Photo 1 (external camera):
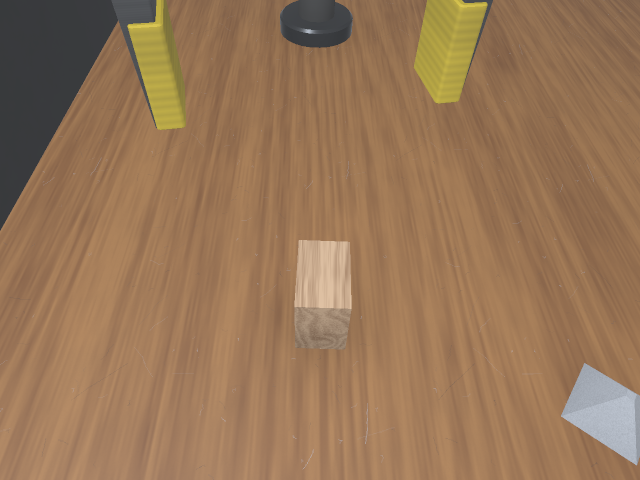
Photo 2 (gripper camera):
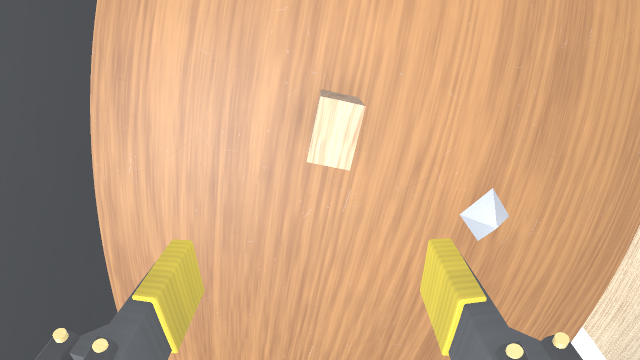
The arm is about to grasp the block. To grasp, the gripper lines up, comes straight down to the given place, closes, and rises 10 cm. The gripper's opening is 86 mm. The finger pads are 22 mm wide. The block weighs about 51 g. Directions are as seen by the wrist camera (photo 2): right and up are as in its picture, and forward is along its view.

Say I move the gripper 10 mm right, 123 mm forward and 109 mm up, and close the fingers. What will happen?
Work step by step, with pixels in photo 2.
Open fingertips: (272, 81) and (385, 79)
Their height above the table: 34 mm
Way in: clear.
The fingers overlap it by 18 mm from their tips.
They meet a corner or a slope.
That's too steep for friction to hold.
Answer: It slips out as the fingers close.
